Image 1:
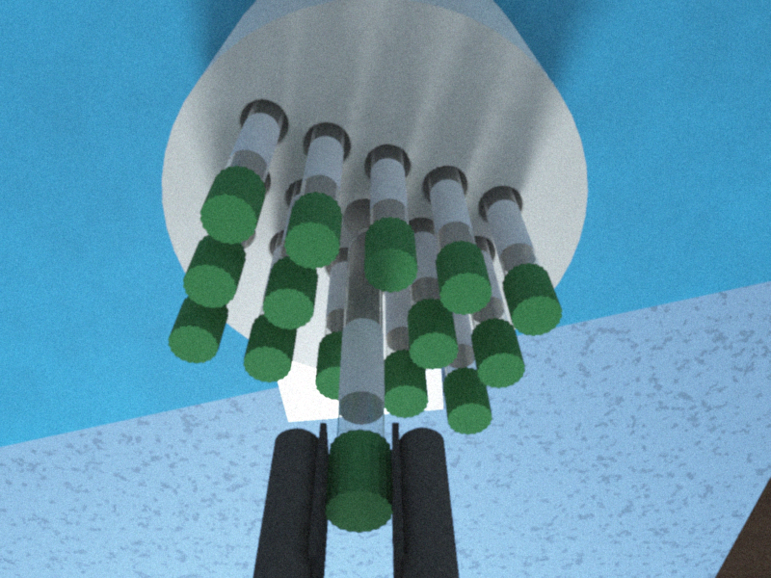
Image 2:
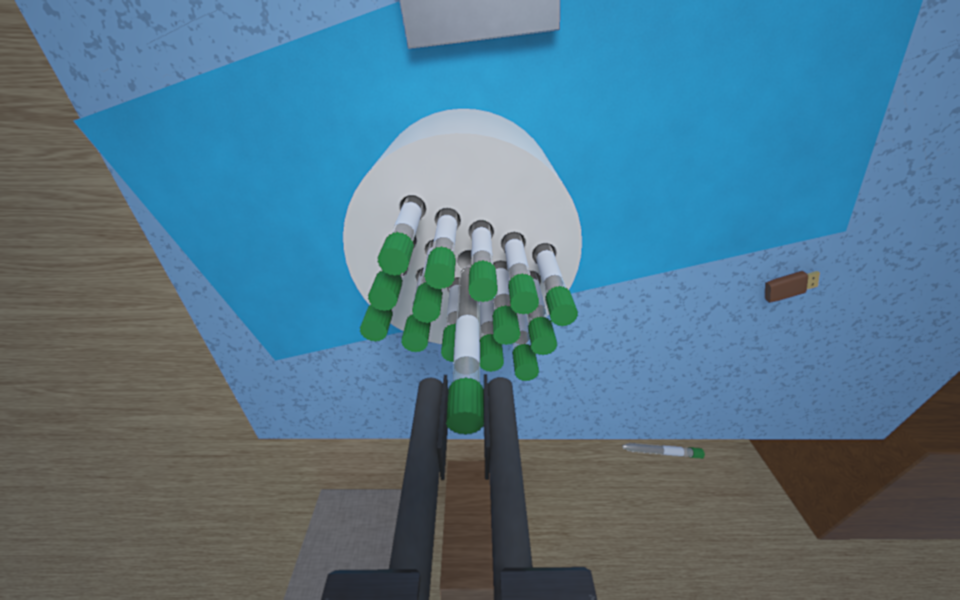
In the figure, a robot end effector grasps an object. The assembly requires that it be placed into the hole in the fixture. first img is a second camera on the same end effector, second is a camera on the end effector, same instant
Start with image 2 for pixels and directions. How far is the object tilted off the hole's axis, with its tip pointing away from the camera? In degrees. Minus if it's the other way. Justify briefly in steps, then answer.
If it were straight, the object would be seen about 30° from end-on
It's seen about 30° from end-on
Its rear end leans 30 - 30 = 0°
Answer: 0
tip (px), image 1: [365, 231]
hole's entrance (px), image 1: [365, 218]
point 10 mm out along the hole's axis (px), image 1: [365, 236]
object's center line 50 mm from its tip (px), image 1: [362, 341]
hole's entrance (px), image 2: [469, 261]
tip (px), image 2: [469, 266]
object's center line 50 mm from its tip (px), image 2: [467, 328]
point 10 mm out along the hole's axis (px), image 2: [468, 270]
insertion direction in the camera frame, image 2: [-0.01, -0.58, 0.82]
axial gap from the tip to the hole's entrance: 6.6 mm
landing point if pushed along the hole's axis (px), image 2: [469, 260]
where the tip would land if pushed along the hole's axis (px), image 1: [365, 220]
